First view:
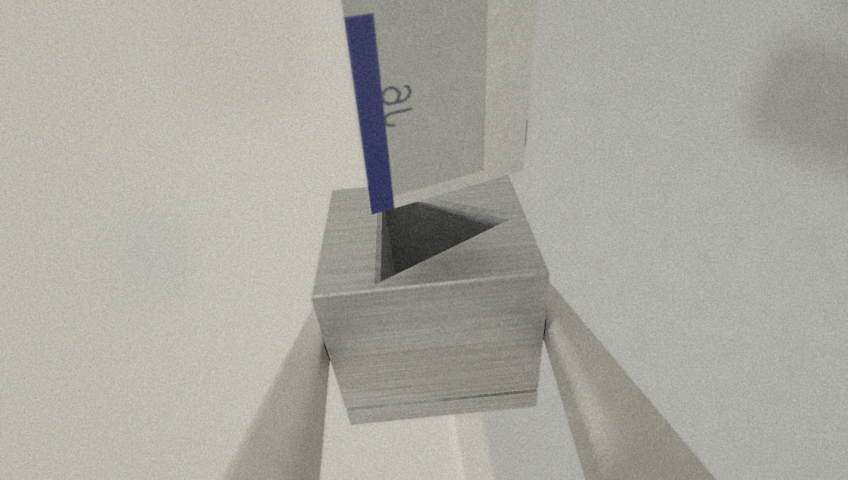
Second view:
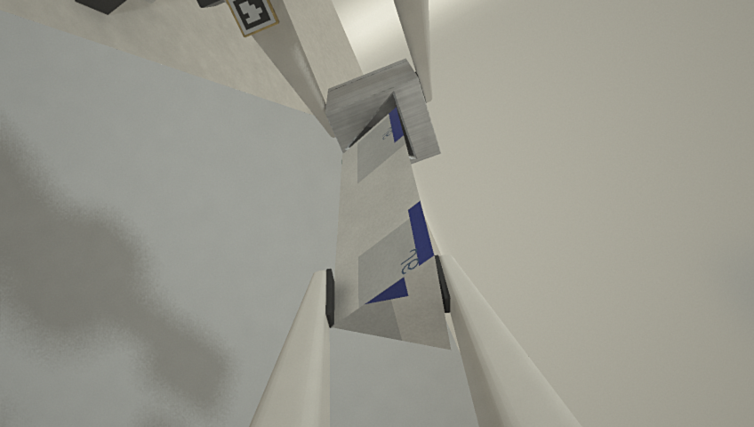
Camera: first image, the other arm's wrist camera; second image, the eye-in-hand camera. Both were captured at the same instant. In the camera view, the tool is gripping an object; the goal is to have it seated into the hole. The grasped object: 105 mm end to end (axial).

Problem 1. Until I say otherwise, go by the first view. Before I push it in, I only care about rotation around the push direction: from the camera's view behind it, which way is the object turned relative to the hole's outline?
Clockwise
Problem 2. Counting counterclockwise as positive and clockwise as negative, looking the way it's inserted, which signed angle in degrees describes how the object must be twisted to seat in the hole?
8°
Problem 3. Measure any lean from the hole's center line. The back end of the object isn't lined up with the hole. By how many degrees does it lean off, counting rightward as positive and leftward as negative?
+2°
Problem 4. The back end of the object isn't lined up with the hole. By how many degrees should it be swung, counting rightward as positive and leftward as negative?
-2°
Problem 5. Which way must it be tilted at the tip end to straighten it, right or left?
right
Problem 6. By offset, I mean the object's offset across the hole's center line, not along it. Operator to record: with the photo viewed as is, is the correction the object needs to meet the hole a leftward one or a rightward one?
Leftward
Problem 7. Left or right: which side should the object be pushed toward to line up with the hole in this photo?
left
